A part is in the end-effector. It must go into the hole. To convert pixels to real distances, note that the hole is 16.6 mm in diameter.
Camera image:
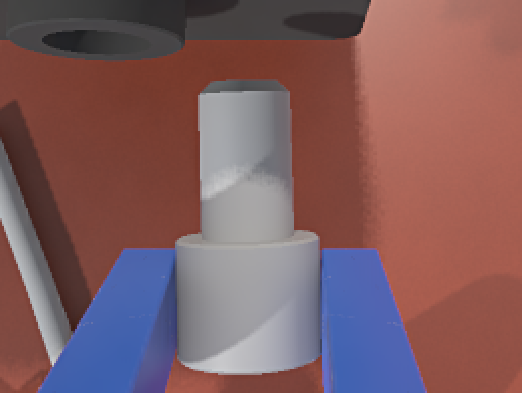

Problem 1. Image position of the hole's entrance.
(97, 43)
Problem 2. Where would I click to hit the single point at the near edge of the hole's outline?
(93, 30)
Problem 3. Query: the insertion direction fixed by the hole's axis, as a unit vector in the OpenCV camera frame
[0.00, -0.98, 0.21]
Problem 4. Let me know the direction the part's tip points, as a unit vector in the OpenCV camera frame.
[-0.03, -1.00, 0.09]
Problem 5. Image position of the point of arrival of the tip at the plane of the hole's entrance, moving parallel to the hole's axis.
(244, 57)
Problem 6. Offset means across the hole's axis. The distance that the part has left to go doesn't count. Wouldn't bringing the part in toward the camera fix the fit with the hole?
Yes
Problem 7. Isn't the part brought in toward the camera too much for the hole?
No
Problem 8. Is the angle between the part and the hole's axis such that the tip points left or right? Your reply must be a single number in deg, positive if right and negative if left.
-3
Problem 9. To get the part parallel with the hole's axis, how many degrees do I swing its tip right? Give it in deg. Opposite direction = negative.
+3
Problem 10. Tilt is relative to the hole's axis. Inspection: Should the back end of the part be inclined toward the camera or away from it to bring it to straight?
The back end should be inclined 7° toward the camera.
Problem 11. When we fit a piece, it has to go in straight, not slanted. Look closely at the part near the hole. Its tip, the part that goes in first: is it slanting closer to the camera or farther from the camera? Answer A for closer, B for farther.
A
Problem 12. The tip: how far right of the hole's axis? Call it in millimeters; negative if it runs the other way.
+23.4
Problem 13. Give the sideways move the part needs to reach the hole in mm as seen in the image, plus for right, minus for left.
-23.4 mm
